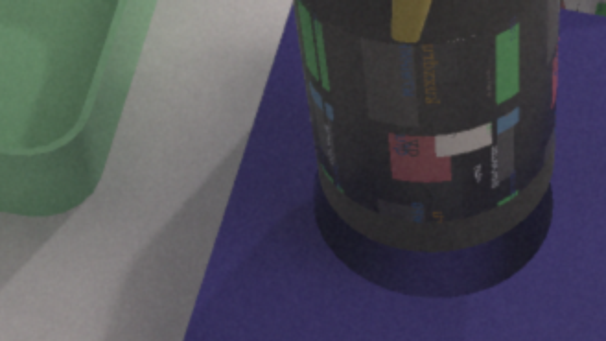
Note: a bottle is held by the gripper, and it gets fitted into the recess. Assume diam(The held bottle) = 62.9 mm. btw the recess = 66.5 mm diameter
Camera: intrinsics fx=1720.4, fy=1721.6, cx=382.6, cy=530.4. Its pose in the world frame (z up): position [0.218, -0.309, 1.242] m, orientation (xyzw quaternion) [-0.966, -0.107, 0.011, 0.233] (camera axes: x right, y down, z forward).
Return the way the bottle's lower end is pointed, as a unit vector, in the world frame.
[0.10, -0.01, -1.00]
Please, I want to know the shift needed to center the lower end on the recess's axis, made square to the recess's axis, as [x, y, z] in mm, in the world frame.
[0.0, 0.0, 0.0]
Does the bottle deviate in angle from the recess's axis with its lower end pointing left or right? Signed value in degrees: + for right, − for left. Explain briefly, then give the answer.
Lower end at (436, 162)
50 mm back along its center line: (428, 24)
If it were straight, that would be at (447, 29)
The difference has a component of 20.1 px left
At about 4.14 px/mm, that's 20.1 / 4.14 = 4.9 mm
Its top leans asin(4.9 / 50) = 6° that way, so its lower end points right
Answer: +6
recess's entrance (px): (432, 197)
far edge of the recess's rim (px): (441, 104)
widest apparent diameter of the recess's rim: 241 px
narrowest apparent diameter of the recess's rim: 193 px
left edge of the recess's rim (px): (312, 187)
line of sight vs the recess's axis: 38°
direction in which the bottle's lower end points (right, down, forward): [0.07, 0.48, 0.88]
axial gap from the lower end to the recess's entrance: 15.0 mm
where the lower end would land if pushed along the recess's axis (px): (433, 197)
